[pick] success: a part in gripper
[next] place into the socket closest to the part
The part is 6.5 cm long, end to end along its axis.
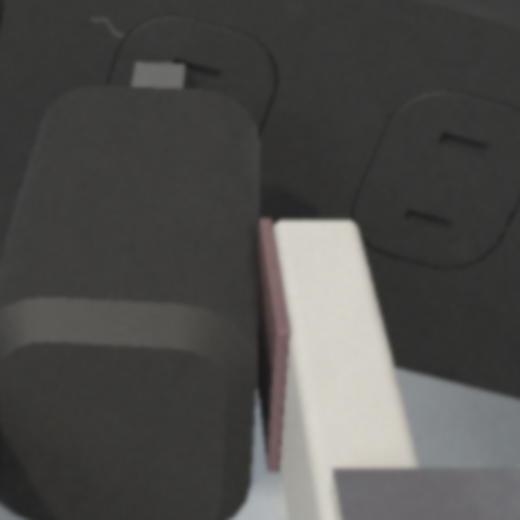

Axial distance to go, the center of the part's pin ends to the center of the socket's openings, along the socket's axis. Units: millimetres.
1.5 mm
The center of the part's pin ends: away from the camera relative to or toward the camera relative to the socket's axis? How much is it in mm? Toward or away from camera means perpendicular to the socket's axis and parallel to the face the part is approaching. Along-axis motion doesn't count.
toward, 0.9 mm
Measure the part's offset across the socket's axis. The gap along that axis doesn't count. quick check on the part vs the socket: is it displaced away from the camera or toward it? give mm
toward the camera, 0.9 mm
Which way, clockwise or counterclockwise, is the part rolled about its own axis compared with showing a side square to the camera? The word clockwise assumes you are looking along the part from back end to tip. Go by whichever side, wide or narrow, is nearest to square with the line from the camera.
counterclockwise
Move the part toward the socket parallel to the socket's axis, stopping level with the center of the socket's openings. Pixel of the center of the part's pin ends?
(160, 105)
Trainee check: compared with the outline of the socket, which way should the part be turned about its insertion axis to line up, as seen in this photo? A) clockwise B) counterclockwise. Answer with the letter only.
A
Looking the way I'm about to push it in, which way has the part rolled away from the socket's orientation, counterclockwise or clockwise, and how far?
Counterclockwise, 16°.
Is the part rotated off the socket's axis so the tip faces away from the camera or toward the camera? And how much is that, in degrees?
away, 1°
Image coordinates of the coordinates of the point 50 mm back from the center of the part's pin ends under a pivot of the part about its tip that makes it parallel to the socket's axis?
(149, 345)
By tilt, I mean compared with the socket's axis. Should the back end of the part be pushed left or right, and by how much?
Right, 3°
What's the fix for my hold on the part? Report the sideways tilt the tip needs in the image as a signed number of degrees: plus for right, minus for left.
-3°
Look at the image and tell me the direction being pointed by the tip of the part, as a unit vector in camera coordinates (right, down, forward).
[0.09, -0.47, 0.88]
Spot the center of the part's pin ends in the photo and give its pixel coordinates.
(159, 110)
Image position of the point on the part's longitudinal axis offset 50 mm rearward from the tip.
(126, 339)
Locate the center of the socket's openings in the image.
(183, 112)
